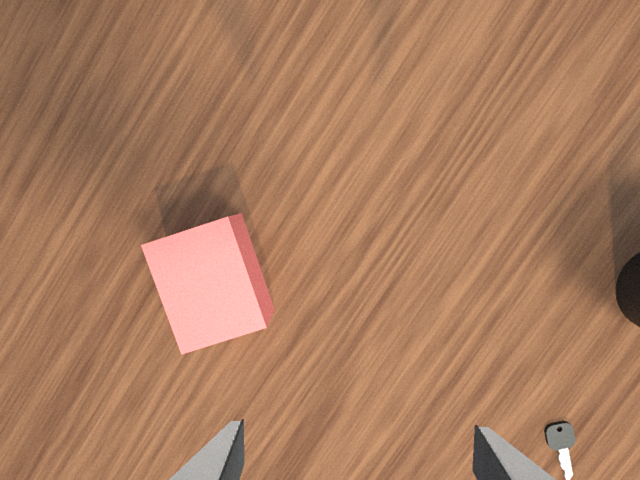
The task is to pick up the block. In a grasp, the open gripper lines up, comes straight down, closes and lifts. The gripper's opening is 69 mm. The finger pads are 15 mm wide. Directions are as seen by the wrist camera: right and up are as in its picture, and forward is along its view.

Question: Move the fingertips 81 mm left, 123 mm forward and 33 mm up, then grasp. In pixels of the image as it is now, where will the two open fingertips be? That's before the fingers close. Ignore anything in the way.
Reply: [140, 289] and [259, 291]

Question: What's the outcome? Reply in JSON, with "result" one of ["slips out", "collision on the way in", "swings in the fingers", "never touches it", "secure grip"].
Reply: {"result": "never touches it"}

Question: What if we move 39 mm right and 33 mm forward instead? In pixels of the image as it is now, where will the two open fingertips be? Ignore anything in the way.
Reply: [362, 402] and [547, 406]

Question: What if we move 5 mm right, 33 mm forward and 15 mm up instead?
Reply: [272, 362] and [456, 367]

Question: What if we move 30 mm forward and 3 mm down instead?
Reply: [257, 412] and [445, 417]
